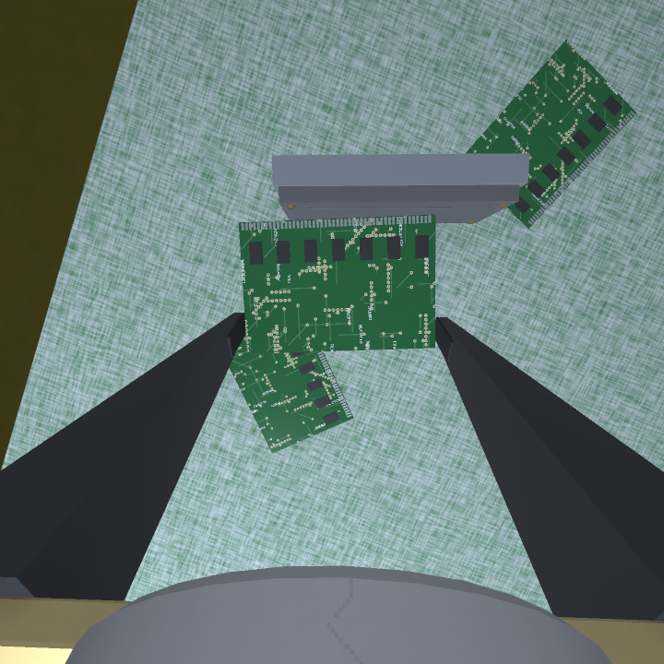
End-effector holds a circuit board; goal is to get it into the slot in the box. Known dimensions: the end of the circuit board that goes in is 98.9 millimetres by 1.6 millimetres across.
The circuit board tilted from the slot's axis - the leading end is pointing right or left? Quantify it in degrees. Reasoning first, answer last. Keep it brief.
Leading end at [336, 218]
50 mm back along its center line: [339, 317]
If it were straight, that would be at [336, 317]
The difference has a component of 2.9 px right
At about 1.91 px/mm, that's 2.9 / 1.91 = 1.5 mm
Its back end leans asin(1.5 / 50) = 2° that way, so its leading end points left
Answer: Left, 2°
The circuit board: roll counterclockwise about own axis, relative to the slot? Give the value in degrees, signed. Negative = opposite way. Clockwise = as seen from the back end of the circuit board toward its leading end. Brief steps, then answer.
Across its leading end, its midline runs from [244, 222] to [429, 214]
Matched to the slot, that would run from [243, 222] to [429, 215]
So it's rolled about 1° counterclockwise
Answer: 1
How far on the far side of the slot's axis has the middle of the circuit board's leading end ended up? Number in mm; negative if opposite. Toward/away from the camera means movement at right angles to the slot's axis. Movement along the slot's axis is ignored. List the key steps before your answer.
Leading end at [336, 218], slot at [398, 207]
Gap along the axis ≈ 9.2 mm
Pushed straight in, it lands at [336, 199]
Its miss has a component of 10.5 px to the near side
Scale that way ≈ 0.55 px/mm
Offset = 10.5 / 0.55 = 19.1 mm
Answer: -19.1
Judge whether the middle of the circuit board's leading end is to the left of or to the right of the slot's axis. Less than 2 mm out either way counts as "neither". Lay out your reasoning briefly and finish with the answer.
Leading end at [336, 218], slot at [398, 207]
Gap along the axis ≈ 9.2 mm
Pushed straight in, it lands at [336, 199]
Its miss has a component of 62.2 px left
Scale that way ≈ 1.92 px/mm
Offset = 62.2 / 1.92 = 32.4 mm
Answer: Left
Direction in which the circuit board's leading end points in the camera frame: [-0.04, -0.99, -0.11]
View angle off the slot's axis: 75°
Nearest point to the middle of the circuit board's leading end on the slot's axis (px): [398, 225]
